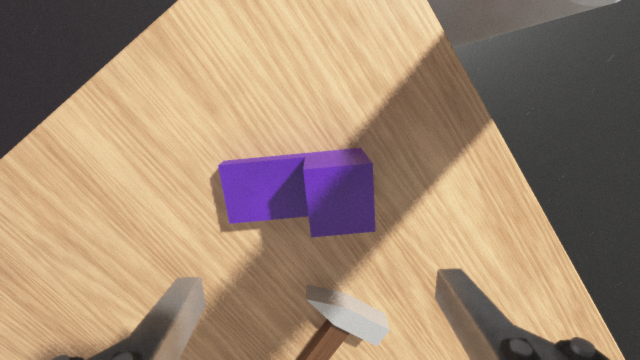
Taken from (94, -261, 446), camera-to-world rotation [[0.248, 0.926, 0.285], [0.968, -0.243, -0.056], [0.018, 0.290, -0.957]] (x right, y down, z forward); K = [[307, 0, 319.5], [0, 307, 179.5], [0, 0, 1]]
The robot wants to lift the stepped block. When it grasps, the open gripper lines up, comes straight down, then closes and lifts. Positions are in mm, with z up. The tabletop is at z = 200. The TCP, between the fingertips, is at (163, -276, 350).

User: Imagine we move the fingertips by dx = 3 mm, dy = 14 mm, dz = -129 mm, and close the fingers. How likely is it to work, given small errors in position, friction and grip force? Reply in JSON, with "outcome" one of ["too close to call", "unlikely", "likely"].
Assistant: {"outcome": "likely"}

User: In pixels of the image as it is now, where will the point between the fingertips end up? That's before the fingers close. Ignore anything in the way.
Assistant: (335, 182)

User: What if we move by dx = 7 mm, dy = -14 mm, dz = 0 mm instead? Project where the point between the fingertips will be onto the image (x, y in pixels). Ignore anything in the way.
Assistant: (287, 311)

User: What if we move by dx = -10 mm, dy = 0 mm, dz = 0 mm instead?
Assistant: (312, 263)

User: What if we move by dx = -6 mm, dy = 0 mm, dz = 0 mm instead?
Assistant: (315, 273)

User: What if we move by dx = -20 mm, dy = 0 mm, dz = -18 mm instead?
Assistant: (307, 219)

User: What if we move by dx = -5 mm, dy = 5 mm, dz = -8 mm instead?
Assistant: (329, 261)

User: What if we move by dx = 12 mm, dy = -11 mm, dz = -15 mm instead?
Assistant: (302, 296)

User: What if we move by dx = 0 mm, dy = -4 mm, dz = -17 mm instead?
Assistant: (309, 265)
